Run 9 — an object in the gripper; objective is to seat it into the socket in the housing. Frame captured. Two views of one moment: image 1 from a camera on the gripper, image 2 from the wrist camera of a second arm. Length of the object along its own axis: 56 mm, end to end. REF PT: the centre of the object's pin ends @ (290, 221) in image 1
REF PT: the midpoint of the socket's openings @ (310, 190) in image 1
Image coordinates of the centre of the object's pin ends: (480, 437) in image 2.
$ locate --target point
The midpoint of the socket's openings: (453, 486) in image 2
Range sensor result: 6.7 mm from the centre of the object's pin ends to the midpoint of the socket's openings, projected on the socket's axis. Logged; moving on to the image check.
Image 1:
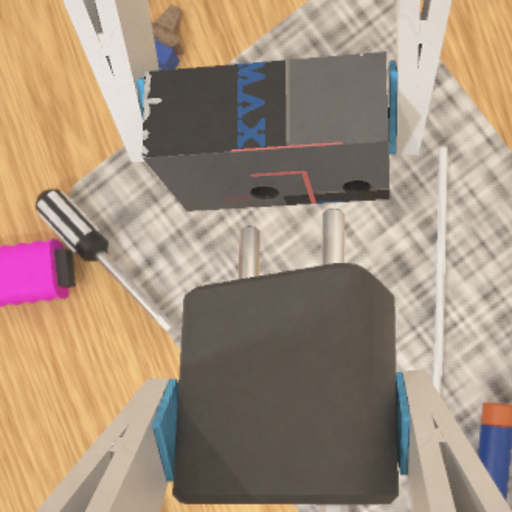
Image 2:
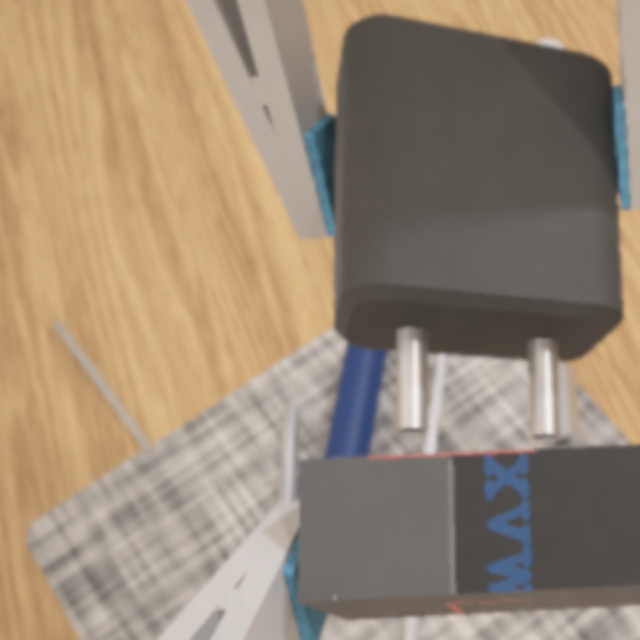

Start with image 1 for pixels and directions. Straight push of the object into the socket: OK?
Not yet. Swing the object's tail end 3.6° away from the camera, pivoting on its tip. Turn it 18.3° clockwise, as seen from its tail end. Shift the object 0.41 cm right. Then push it straight in.
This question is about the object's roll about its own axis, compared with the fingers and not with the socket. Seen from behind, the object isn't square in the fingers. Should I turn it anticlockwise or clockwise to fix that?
clockwise
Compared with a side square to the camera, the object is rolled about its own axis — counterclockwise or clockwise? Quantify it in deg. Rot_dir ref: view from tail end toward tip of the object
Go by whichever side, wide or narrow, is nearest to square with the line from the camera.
28.6° counterclockwise
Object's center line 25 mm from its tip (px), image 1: (288, 340)
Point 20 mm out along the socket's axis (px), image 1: (311, 285)
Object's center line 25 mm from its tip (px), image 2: (477, 269)
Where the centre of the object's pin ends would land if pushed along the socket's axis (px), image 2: (482, 484)
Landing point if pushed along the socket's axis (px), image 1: (290, 189)
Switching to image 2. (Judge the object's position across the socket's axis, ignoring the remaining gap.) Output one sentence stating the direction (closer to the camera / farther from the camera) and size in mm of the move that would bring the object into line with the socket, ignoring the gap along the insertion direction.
Move it 1.0 mm farther from the camera.
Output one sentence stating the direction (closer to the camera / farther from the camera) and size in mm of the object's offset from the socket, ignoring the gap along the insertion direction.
The object is 1.0 mm closer to the camera.
